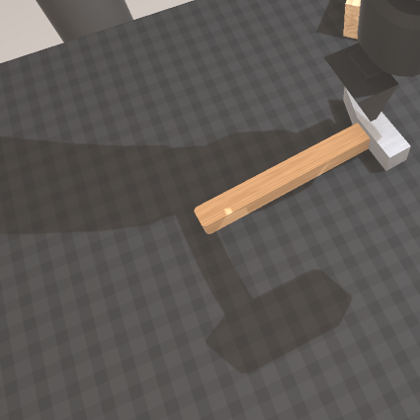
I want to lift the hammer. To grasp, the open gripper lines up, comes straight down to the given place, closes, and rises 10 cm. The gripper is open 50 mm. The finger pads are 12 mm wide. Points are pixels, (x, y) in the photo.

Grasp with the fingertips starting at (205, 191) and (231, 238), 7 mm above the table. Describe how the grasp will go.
It swings in the fingers, since they grip too far from its center of mass.
